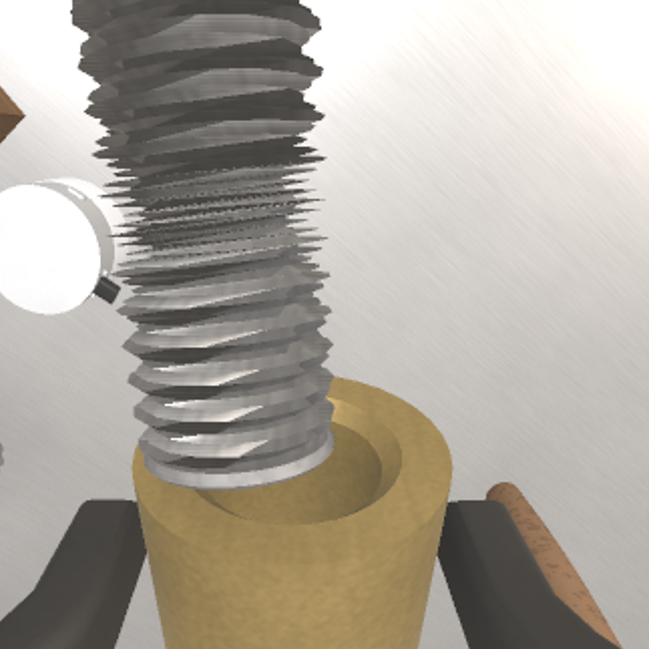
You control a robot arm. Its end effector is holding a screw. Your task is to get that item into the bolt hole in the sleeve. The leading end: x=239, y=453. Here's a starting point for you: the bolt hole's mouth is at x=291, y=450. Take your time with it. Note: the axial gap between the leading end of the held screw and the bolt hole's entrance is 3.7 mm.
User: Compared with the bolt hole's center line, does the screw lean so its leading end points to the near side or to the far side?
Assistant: near side
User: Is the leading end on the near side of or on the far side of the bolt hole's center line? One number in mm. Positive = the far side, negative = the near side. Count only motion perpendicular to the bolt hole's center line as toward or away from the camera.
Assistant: -5.5
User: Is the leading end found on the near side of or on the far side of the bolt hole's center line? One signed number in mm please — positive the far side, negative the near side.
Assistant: -5.5
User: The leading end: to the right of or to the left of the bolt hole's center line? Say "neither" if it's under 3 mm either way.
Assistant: left
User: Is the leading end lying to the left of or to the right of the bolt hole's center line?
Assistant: left
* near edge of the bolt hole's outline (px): x=295, y=511
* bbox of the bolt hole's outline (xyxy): [199, 402, 383, 510]
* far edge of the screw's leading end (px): x=243, y=426
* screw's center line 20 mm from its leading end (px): x=219, y=246
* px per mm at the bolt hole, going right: 8.9
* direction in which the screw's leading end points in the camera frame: [0.07, 0.92, 0.38]
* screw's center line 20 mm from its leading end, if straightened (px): x=227, y=258
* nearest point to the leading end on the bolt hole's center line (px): x=291, y=422
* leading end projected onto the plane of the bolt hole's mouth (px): x=241, y=482
